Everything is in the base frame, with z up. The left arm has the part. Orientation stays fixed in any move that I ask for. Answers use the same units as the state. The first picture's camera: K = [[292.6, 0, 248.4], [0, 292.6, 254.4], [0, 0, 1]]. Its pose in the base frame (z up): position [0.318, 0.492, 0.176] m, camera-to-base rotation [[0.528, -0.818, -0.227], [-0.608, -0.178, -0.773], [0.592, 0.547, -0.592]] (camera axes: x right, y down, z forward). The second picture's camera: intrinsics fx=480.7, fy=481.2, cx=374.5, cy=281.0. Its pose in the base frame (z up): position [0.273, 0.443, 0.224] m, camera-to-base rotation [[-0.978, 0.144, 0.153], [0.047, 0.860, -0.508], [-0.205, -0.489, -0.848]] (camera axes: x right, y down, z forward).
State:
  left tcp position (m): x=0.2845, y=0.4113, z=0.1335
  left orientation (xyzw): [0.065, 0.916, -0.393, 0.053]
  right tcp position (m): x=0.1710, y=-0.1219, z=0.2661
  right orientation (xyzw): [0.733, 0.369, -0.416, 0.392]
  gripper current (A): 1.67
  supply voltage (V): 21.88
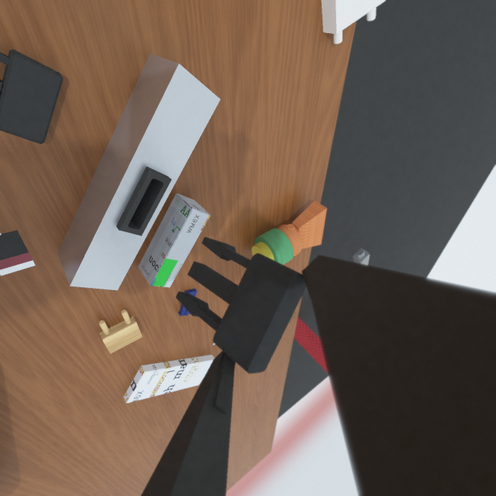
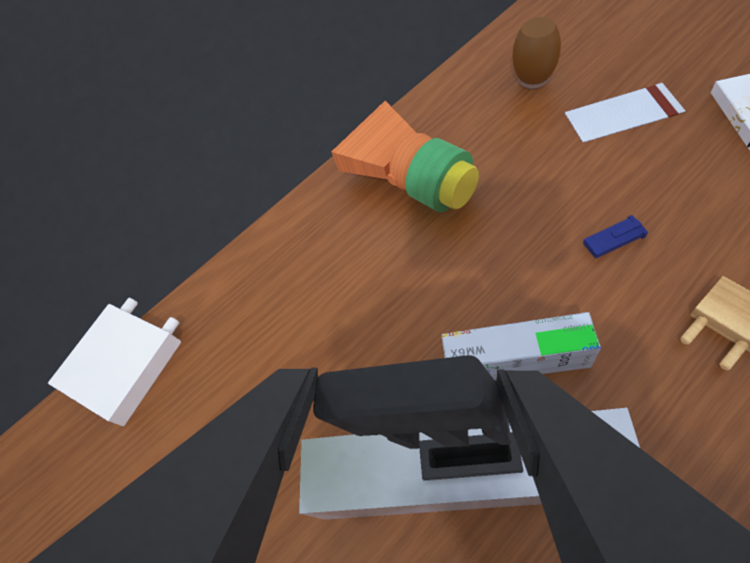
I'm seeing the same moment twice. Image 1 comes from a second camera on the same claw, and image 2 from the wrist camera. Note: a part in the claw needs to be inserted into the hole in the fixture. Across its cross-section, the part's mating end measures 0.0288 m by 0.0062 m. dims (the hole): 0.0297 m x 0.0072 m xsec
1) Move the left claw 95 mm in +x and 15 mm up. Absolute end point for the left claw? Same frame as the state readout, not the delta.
x=0.3795, y=0.4113, z=0.1485
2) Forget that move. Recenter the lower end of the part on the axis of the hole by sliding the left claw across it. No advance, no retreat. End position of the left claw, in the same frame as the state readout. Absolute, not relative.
x=0.2831, y=0.4055, z=0.1335
